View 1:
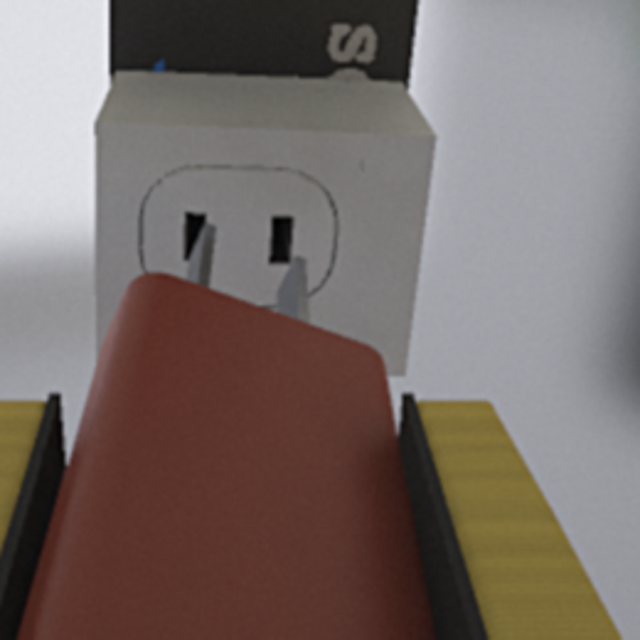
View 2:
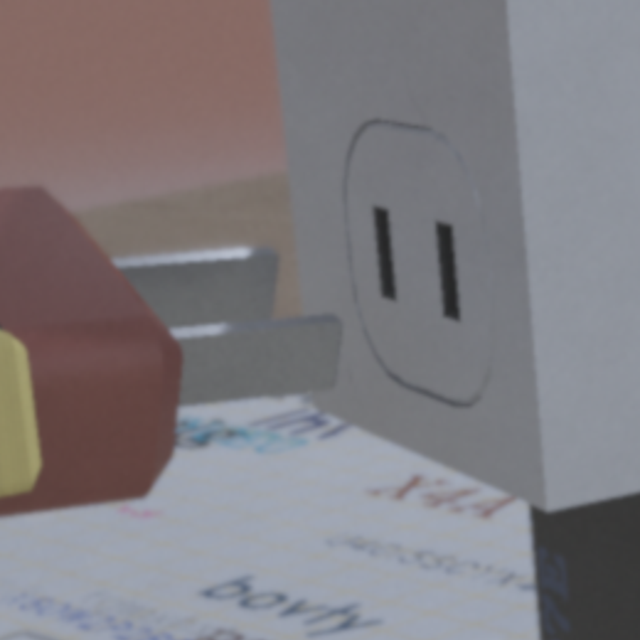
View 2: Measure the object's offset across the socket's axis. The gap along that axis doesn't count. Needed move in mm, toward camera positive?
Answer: 1.6 mm

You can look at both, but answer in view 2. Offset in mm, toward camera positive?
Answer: -1.6 mm

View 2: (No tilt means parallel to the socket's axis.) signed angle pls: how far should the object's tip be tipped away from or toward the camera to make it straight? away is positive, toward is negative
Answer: -4°

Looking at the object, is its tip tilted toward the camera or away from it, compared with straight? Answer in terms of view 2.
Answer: away

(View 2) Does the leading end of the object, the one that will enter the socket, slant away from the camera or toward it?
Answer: away

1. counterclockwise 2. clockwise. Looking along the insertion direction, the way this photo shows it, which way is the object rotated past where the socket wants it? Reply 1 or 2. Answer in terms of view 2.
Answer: 2

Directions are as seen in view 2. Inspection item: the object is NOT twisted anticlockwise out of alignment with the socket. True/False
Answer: True

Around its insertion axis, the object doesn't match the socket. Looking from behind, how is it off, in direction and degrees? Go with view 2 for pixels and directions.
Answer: Clockwise by 19°

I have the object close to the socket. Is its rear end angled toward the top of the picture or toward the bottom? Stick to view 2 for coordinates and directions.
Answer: Top

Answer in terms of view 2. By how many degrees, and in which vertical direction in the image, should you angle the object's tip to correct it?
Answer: 4° up

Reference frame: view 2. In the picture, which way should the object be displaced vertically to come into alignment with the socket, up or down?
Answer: Up

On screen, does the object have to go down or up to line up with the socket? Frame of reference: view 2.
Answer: Up

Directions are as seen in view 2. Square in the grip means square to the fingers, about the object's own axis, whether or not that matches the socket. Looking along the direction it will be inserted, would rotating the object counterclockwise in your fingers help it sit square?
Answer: Yes
